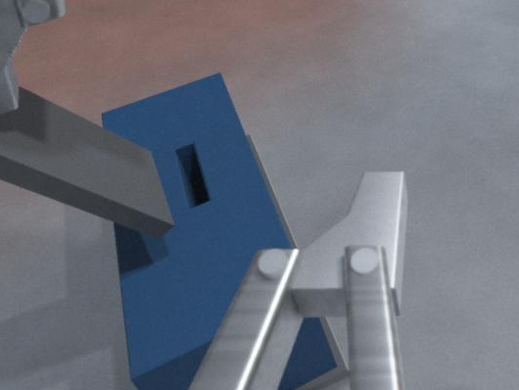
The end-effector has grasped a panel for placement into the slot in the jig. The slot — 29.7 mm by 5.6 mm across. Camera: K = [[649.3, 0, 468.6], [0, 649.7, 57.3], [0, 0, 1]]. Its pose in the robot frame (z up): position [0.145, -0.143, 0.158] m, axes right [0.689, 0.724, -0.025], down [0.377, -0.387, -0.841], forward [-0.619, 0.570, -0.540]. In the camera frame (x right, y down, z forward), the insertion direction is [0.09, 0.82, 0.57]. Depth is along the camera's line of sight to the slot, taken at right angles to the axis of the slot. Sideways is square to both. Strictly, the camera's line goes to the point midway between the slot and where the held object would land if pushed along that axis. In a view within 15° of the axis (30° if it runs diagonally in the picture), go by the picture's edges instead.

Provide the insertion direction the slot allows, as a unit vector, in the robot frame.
[0.02, 0.07, -1.00]
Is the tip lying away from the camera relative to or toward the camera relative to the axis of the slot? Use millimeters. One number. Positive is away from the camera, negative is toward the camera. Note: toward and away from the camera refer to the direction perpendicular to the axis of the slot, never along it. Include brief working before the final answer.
Tip at (155, 193), slot at (190, 172)
Gap along the axis ≈ 12.0 mm
Pushed straight in, it lands at (171, 223)
Its miss has a component of 36.6 px toward the camera
Scale that way ≈ 2.17 px/mm
Offset = 36.6 / 2.17 = 16.9 mm
=> -16.9
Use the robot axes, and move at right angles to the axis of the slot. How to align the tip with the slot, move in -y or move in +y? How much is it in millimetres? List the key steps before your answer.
Move right ≈ 10.4 mm, along [0.13, 0.99, 0.07]
Move away from the camera ≈ 16.9 mm, along [-0.99, 0.13, -0.01]
y: 10.4 × 0.99 + 16.9 × 0.13 = 12.5 mm
=> +y, 12.5 mm
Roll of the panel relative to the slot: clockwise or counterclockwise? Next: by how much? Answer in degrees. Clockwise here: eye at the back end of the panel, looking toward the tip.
counterclockwise, 1°
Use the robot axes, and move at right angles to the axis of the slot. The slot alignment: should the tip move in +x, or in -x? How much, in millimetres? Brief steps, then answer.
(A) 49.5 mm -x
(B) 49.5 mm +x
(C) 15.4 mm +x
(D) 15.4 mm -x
Move right ≈ 10.4 mm, along [0.13, 0.99, 0.07]
Move away from the camera ≈ 16.9 mm, along [-0.99, 0.13, -0.01]
x: 10.4 × 0.13 + 16.9 × -0.99 = -15.4 mm
=> D
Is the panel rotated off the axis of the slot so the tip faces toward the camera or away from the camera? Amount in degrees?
away, 4°
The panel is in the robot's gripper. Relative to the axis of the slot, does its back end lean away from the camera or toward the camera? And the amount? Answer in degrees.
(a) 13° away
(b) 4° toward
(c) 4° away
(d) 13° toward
b
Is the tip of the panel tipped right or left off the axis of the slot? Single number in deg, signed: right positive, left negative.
28
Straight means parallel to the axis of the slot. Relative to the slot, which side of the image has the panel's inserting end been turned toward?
Right
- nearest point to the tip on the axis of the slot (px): (177, 143)
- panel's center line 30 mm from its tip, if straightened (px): (110, 106)
